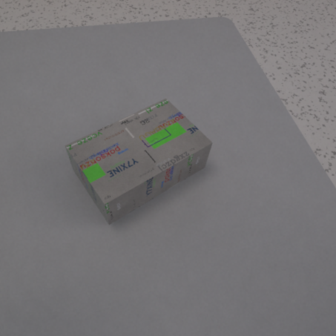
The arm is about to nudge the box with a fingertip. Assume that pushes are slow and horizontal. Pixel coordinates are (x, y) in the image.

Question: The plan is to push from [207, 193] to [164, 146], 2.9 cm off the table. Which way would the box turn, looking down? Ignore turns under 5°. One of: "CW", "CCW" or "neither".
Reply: CCW
